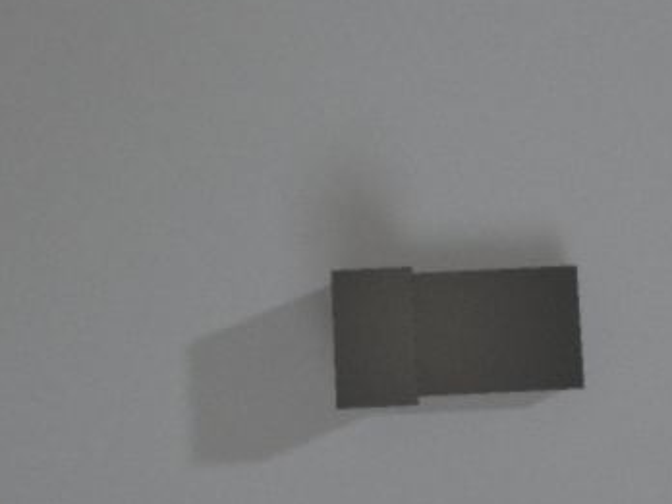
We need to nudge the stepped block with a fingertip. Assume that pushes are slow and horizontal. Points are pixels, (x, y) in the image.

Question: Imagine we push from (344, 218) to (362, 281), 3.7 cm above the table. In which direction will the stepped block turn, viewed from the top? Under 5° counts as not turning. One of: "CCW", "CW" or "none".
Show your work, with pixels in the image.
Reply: In the image, it goes mostly down.
The center of mass is at (430, 333).
The push's line passes left of the center of mass.
Pushing down, left of the center of mass, turns it counterclockwise.
Answer: CCW
